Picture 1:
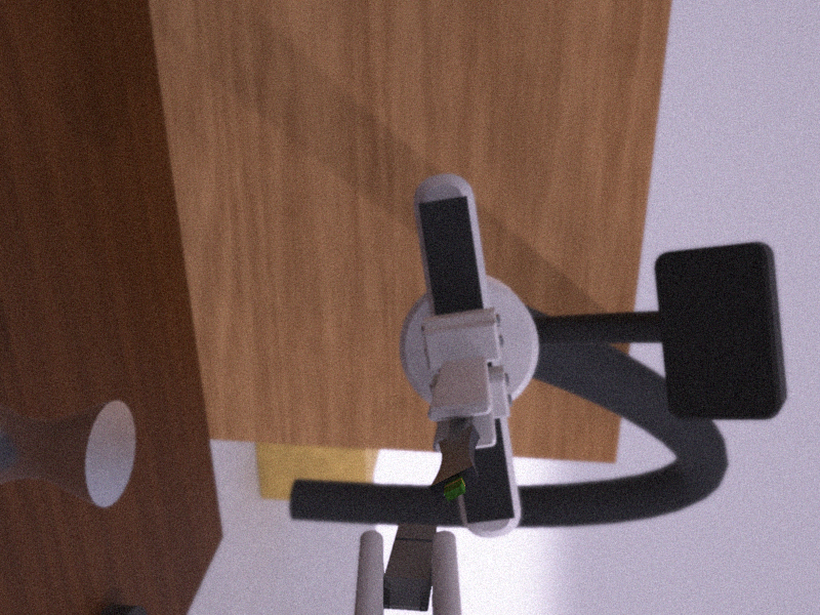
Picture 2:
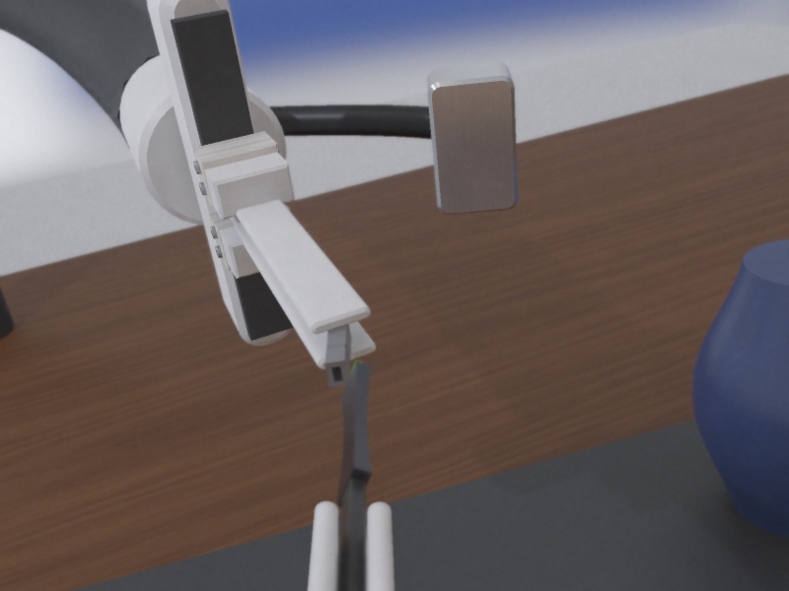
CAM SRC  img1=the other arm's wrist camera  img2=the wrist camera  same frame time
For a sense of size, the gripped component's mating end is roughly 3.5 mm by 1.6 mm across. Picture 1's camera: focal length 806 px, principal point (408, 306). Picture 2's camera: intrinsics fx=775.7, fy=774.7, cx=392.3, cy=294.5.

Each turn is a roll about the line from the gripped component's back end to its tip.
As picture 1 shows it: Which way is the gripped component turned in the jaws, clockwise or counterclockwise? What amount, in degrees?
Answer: Counterclockwise, 19.2°

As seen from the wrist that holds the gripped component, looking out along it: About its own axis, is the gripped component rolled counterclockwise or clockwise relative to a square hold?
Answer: Clockwise
